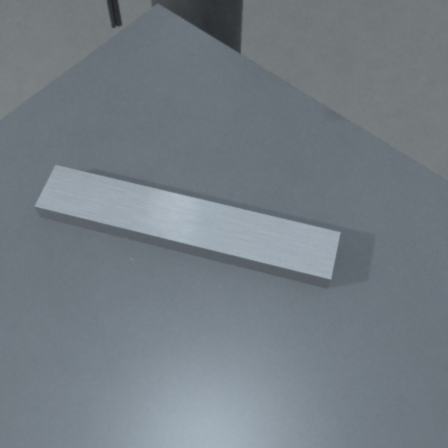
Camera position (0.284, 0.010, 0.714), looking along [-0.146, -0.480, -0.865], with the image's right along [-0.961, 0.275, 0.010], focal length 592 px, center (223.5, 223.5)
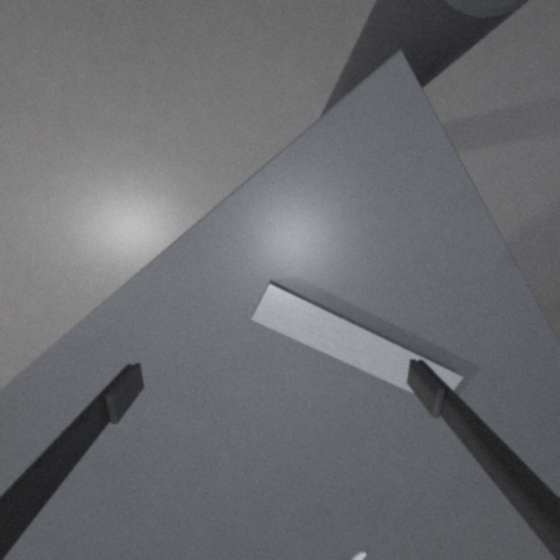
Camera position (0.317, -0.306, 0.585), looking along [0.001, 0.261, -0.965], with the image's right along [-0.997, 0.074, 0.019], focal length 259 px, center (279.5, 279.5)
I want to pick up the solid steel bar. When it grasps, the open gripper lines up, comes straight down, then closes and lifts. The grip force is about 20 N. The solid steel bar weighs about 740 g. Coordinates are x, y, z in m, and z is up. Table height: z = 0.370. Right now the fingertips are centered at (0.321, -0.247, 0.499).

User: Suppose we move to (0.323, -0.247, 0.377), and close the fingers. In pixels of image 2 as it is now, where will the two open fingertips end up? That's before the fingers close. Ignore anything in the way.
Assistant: (212, 284) and (333, 283)

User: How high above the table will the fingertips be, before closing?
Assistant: 0.007 m

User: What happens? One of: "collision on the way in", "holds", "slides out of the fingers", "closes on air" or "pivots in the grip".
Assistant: slides out of the fingers
